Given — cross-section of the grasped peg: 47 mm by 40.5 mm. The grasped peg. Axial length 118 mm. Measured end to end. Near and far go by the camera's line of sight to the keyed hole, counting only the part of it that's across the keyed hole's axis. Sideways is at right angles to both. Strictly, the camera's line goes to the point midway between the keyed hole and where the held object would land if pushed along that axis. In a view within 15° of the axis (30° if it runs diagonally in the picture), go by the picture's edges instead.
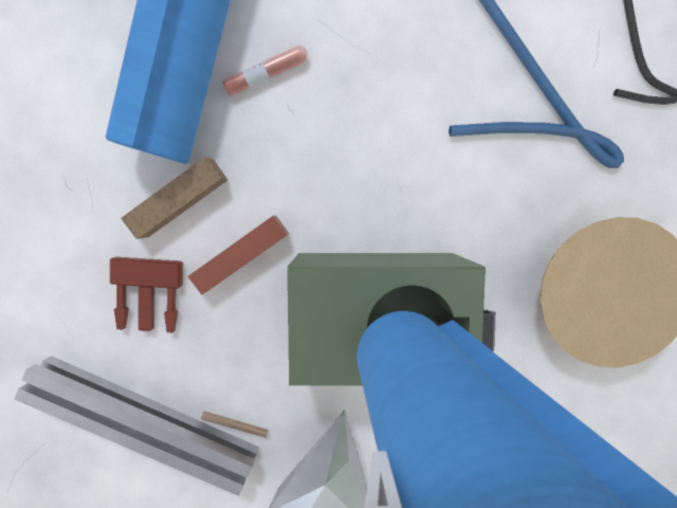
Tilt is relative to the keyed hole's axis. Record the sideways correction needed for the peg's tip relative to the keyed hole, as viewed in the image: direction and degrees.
Right, 3°
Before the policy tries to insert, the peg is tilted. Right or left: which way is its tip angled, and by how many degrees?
Left, 3 degrees
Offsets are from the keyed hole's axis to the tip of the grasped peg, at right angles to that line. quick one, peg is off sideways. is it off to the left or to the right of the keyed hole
to the left
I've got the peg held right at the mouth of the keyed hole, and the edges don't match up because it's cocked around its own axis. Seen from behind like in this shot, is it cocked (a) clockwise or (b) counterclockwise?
b
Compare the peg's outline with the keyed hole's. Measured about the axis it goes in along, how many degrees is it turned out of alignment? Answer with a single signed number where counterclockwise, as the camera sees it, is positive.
+25 degrees
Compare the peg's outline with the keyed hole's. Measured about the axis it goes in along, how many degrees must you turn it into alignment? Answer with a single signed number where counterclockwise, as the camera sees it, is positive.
-25 degrees
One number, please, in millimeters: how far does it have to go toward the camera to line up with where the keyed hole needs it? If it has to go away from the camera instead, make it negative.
+5.8 mm
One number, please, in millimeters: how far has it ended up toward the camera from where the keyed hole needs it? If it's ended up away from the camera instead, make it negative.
-5.8 mm
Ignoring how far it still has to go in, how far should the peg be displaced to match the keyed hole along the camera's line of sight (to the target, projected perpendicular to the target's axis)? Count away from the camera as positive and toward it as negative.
-5.8 mm
